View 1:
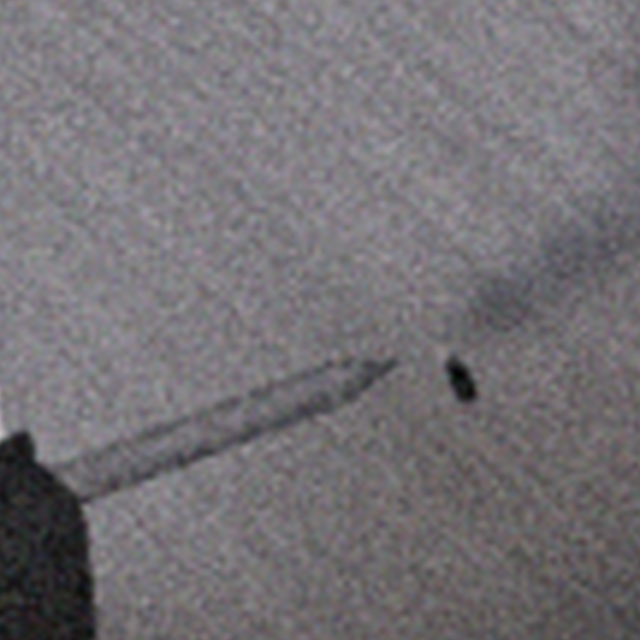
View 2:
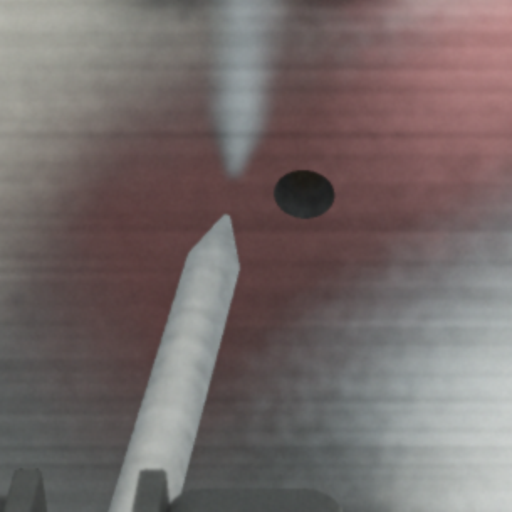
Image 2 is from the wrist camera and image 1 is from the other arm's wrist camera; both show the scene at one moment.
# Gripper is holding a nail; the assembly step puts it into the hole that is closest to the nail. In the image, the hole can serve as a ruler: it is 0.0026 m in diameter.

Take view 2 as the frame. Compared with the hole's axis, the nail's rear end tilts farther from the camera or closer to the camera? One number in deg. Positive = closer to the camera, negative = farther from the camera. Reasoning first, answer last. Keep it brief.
If it were straight, the nail would be seen about 40° from end-on
It's seen about 36° from end-on
Its rear end leans 40 - 36 = 4° closer to the camera, so its tip points farther from the camera
=> 4
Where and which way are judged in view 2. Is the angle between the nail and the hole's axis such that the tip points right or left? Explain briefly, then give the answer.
Tip at (226, 218)
10 mm back along its center line: (181, 376)
If it were straight, that would be at (196, 391)
The difference has a component of 17.5 px left
At about 27.14 px/mm, that's 17.5 / 27.14 = 0.6 mm
Its rear end leans asin(0.6 / 10) = 3° that way, so its tip points right
=> right
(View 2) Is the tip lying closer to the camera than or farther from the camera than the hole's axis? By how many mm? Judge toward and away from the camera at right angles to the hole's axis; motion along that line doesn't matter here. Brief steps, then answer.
View 2: tip at (226, 218), hole at (304, 194)
View 1: tip at (398, 359), hole at (461, 381)
Let g be the gap along the axis, d the offset away from view 2's camera, and s the offset to the right in view 2
s ≈ -3.1 mm
In view 2 it looks 1.3 mm out along the axis: 0.62 g + 0.78 d + 0.03 s = 1.3
In view 1 it looks 2.2 mm out along the axis: 0.9 g + 0.37 d - 0.24 s = 2.2
Solving: g = 1.3 mm, d = 0.7 mm
=> farther, 0.7 mm
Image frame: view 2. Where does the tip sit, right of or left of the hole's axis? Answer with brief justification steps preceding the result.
Tip at (226, 218), hole at (304, 194)
Gap along the axis ≈ 1.4 mm
Pushed straight in, it lands at (229, 197)
Its miss has a component of 73.5 px left
Scale that way ≈ 23.39 px/mm
Offset = 73.5 / 23.39 = 3.1 mm
=> left
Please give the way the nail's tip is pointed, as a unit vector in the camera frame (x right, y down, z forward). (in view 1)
[0.82, -0.30, 0.49]
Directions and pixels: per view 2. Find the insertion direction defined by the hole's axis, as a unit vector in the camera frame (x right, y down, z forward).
[0.00, -0.47, 0.88]
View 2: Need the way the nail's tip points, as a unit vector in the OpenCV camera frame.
[0.05, -0.41, 0.91]
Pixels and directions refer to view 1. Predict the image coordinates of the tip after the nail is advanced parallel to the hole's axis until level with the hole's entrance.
(422, 348)
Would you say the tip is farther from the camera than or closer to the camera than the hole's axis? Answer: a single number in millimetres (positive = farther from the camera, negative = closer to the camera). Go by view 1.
2.3
